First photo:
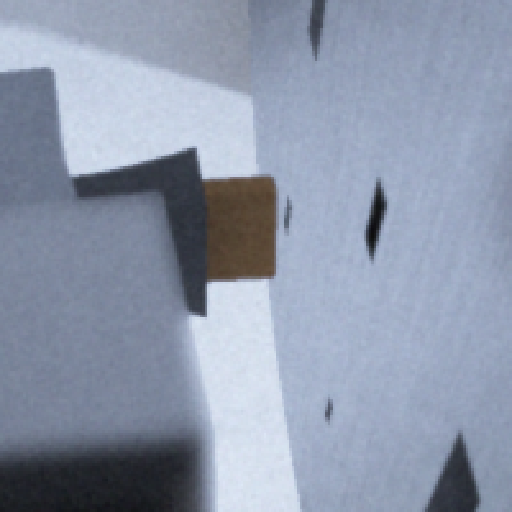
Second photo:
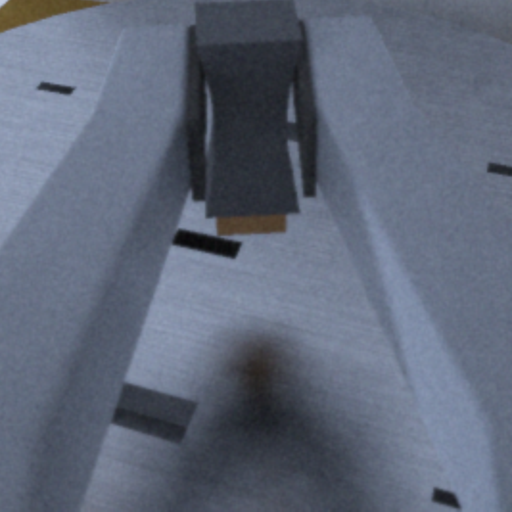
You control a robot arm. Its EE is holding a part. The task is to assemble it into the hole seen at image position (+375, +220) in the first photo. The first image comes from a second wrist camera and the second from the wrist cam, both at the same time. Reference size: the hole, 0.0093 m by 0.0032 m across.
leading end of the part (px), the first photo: (274, 227)
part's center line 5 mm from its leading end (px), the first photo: (211, 230)
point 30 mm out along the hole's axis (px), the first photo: (31, 250)
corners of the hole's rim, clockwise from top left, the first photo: (378, 174), (387, 205), (371, 265), (364, 235)
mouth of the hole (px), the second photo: (206, 243)
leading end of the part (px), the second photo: (251, 228)
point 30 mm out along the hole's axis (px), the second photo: (192, 56)
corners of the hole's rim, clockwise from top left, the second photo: (178, 228), (243, 242), (235, 259), (169, 244)
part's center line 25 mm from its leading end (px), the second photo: (247, 51)
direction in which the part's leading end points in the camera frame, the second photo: [0.04, 0.85, 0.52]
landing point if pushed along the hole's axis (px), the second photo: (253, 286)
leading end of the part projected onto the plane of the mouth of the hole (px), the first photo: (404, 216)
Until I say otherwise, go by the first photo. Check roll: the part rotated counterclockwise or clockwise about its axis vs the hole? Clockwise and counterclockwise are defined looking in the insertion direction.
counterclockwise
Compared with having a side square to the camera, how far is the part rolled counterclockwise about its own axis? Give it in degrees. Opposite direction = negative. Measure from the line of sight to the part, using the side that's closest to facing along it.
-34
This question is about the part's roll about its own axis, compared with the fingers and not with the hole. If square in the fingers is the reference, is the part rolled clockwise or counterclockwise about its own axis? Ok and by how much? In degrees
counterclockwise, 2°
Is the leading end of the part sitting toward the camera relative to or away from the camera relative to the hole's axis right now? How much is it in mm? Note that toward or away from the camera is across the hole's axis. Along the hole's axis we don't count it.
toward, 10 mm
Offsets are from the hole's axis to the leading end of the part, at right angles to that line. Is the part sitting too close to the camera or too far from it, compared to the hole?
Too close
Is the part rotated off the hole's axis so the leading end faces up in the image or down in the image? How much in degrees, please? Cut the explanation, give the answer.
down, 2°
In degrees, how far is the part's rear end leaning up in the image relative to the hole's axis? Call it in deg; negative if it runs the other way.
+2
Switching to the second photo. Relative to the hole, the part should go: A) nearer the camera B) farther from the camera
B
